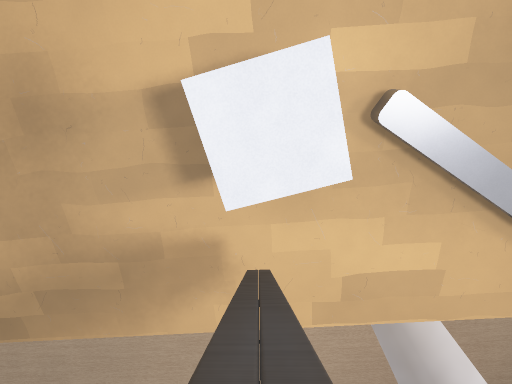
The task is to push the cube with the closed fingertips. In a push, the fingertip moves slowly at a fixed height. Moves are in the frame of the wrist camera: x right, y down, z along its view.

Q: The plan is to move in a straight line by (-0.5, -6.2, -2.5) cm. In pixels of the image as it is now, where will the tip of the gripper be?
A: (246, 152)

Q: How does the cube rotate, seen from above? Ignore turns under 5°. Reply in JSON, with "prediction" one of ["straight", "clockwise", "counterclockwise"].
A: {"prediction": "clockwise"}

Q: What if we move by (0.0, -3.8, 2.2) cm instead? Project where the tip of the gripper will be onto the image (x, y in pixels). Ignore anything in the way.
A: (258, 205)

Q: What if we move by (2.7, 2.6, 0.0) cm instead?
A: (313, 336)

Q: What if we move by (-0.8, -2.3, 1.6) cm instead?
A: (244, 233)

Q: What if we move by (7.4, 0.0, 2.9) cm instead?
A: (383, 268)

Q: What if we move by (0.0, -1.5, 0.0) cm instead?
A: (258, 253)

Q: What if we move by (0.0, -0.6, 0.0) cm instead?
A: (258, 271)
